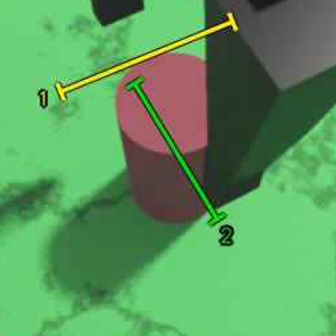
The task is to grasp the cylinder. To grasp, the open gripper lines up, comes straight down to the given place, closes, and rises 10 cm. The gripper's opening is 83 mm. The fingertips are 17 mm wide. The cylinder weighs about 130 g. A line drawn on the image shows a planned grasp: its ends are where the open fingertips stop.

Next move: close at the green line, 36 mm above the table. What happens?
It's held firmly, and lifts cleanly.
